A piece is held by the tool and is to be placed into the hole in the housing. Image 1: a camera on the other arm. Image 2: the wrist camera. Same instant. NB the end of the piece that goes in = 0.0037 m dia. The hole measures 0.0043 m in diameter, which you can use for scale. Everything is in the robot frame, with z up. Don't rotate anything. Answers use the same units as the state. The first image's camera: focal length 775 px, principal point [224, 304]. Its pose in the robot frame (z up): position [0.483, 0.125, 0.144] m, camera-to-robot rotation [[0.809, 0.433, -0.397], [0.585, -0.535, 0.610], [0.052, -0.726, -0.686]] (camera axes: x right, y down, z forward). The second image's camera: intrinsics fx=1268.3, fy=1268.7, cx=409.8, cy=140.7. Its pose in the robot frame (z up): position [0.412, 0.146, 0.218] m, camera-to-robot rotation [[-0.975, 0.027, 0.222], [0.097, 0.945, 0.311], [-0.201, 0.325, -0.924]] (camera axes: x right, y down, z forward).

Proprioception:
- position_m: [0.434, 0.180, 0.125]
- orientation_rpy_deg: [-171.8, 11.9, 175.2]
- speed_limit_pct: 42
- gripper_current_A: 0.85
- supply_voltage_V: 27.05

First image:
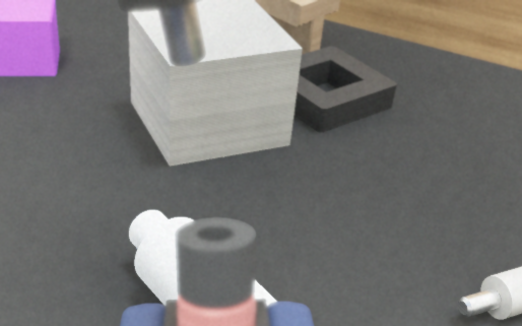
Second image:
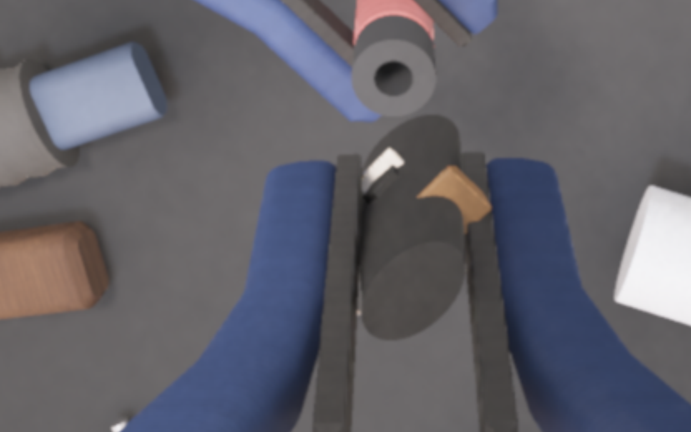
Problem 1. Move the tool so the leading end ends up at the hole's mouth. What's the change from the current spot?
[0.006, -0.001, -0.019]
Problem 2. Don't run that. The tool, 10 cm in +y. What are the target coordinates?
[0.434, 0.280, 0.125]
